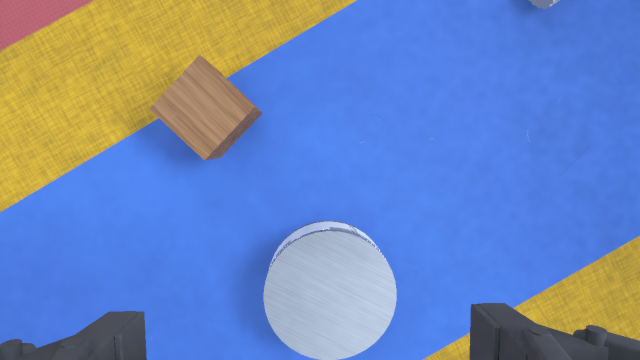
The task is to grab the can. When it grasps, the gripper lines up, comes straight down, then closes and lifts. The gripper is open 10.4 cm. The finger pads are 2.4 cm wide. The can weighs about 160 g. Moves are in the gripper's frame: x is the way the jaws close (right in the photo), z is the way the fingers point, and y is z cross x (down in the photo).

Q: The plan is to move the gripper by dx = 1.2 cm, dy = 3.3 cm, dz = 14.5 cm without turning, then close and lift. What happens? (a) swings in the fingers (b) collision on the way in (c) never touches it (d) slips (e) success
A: e
